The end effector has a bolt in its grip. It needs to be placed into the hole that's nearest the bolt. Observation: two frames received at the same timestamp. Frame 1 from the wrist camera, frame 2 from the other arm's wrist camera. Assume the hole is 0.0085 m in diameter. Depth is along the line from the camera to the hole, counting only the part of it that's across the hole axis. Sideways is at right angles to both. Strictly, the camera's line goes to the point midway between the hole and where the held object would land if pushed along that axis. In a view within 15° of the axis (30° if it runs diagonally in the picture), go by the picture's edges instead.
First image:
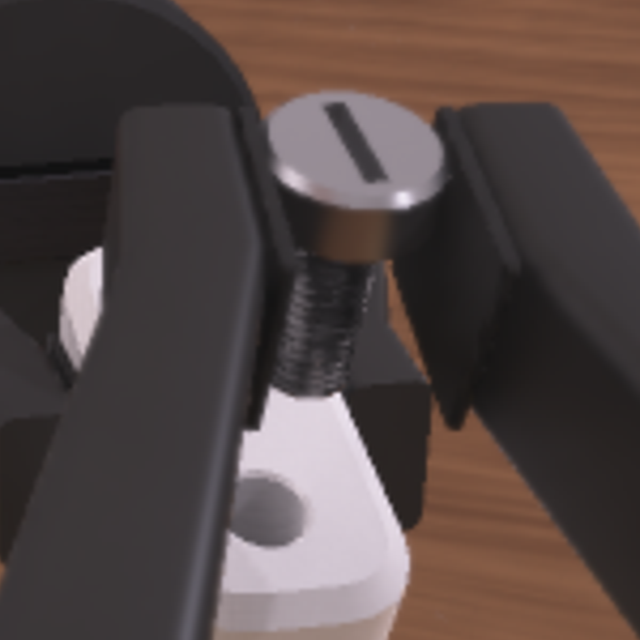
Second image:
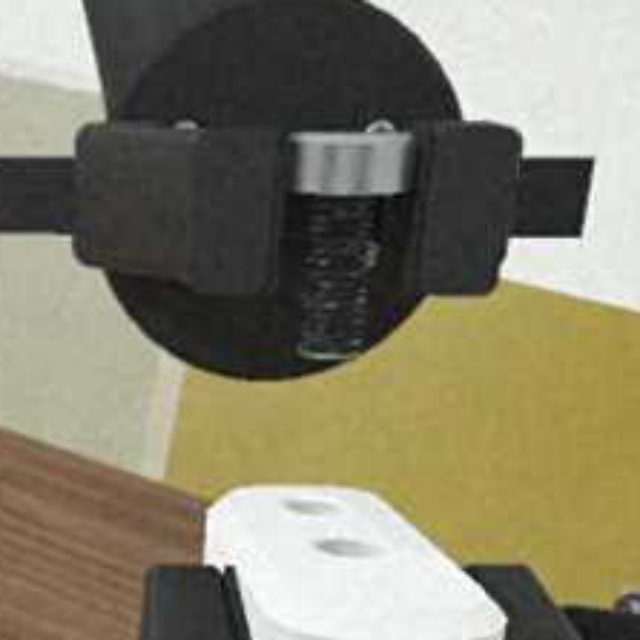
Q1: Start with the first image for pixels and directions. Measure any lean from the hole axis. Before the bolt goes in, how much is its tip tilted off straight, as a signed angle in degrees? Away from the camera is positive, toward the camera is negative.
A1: -3°
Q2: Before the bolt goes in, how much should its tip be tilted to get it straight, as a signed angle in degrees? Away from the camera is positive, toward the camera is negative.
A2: +3°
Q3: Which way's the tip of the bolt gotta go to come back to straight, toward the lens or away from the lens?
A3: Away
